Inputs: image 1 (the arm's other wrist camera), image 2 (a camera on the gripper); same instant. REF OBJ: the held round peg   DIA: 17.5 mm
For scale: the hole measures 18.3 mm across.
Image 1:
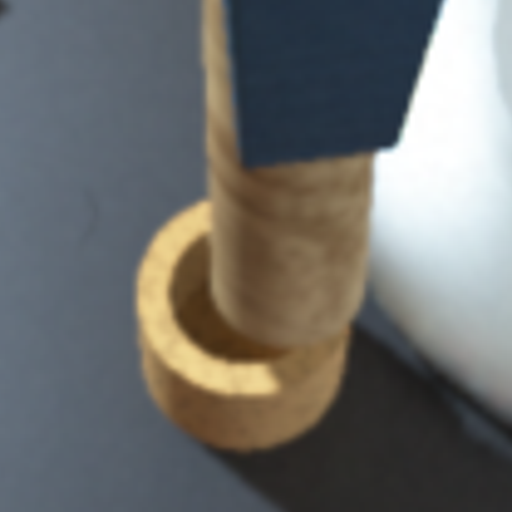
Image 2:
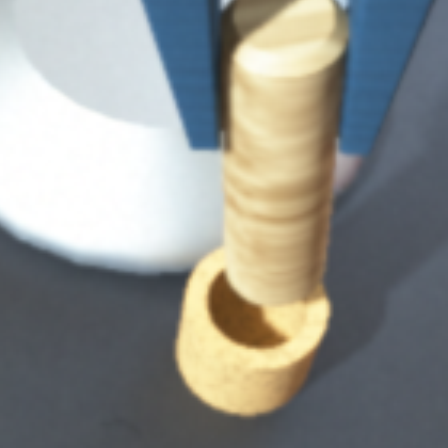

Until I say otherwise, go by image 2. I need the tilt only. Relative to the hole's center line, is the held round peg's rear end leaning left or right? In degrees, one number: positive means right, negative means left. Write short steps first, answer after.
Tip at [274, 268]
50 mm back along its center line: [281, 95]
If it were straight, that would be at [323, 98]
The difference has a component of 41.0 px left
At about 6.95 px/mm, that's 41.0 / 6.95 = 5.9 mm
Its rear end leans asin(5.9 / 50) = 7° that way, so its tip points right
Final answer: -7
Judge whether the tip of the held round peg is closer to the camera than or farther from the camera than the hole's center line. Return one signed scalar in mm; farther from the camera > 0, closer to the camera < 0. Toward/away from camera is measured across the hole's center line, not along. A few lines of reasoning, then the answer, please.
Image 2: tip at [274, 268], hole at [257, 303]
Image 1: tip at [287, 288], hole at [245, 292]
Let g be the gap along the axis, d the offset away from image 2's camera, and s the offset to the right in image 2
s ≈ 1.3 mm
In image 2 it looks 6.7 mm out along the axis: 0.48 g + 0.88 d - 0.01 s = 6.7
In image 1 it looks 4.8 mm across the axis (right is positive): 1.0 d - 0.02 s = 4.8
Solving: g = 5.1 mm, d = 4.8 mm
Final answer: 4.8
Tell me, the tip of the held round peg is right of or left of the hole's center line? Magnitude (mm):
Right, 1.3 mm
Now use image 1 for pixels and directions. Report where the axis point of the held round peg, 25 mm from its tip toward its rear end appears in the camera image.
[292, 169]
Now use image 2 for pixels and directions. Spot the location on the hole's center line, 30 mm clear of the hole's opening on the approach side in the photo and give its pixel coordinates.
[281, 214]
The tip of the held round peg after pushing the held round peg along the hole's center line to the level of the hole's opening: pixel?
[270, 282]
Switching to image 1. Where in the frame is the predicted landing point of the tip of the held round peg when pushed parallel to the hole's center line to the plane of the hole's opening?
[286, 305]
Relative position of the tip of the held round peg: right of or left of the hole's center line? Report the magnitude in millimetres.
Right, 4.9 mm
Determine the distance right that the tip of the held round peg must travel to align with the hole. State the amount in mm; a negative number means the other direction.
-4.9
